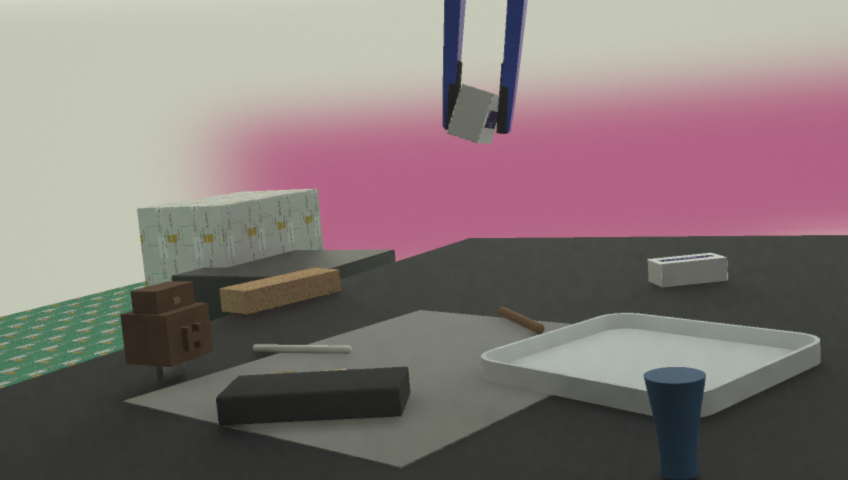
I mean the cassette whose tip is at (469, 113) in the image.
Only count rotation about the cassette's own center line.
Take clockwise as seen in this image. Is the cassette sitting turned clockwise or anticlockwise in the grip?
Clockwise
